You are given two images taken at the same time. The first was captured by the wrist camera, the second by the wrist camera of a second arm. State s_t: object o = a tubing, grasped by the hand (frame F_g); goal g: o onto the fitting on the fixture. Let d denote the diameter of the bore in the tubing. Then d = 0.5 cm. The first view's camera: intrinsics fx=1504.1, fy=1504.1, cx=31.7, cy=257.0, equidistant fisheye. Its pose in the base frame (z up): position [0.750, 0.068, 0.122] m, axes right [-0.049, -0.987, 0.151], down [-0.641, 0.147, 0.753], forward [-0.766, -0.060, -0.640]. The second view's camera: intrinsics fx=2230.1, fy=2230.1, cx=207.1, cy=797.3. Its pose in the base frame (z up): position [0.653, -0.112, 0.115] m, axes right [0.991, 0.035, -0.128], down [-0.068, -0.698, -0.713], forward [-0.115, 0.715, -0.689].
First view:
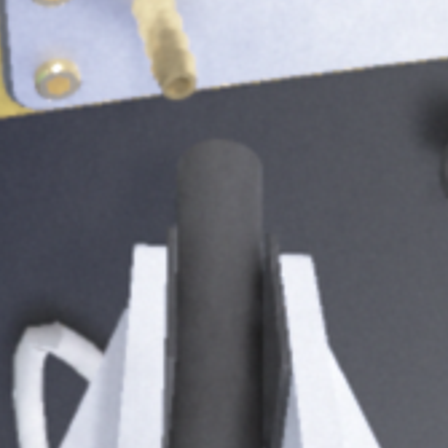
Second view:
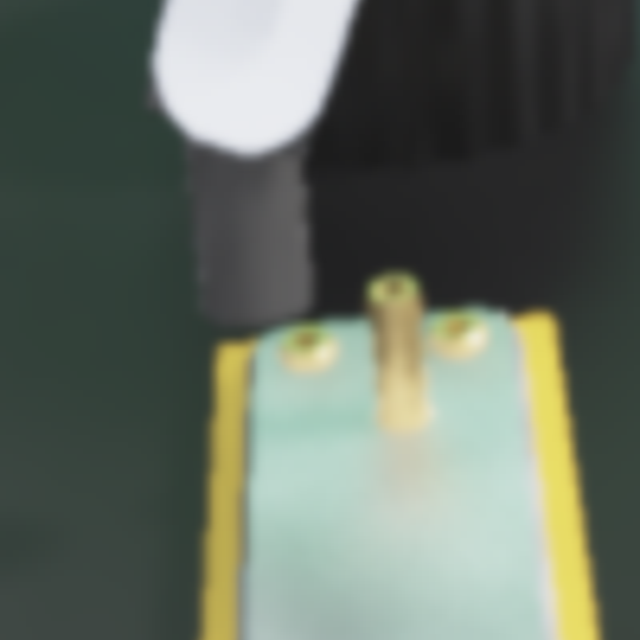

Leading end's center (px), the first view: [219, 167]
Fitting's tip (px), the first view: [179, 85]
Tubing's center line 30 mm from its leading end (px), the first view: [215, 412]
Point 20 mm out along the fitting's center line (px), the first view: [228, 240]
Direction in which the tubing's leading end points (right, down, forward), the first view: [0.09, -0.76, 0.65]
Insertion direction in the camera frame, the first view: [-0.15, -0.75, 0.64]
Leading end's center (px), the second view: [257, 310]
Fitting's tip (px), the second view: [392, 289]
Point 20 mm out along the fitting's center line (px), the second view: [373, 50]
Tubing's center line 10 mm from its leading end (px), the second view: [245, 181]
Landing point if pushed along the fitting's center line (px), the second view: [260, 329]
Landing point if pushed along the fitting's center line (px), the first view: [215, 155]
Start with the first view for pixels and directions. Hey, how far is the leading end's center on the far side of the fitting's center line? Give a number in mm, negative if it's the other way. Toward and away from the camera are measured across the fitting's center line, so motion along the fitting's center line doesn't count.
11.1
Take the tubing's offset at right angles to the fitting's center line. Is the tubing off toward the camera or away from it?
away
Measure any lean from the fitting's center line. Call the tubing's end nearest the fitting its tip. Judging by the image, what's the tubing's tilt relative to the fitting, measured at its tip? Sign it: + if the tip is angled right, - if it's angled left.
13.2°
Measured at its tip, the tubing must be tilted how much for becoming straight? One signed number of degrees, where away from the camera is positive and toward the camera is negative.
-4.3°
